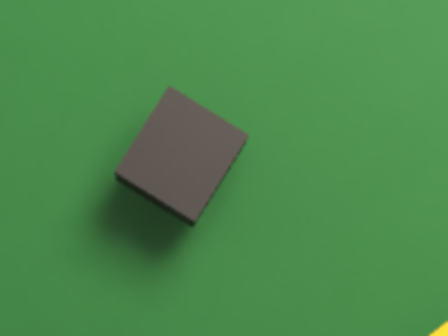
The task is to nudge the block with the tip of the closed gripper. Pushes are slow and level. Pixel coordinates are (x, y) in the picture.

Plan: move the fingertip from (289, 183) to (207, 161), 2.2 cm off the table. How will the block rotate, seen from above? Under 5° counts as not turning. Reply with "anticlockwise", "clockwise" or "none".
none
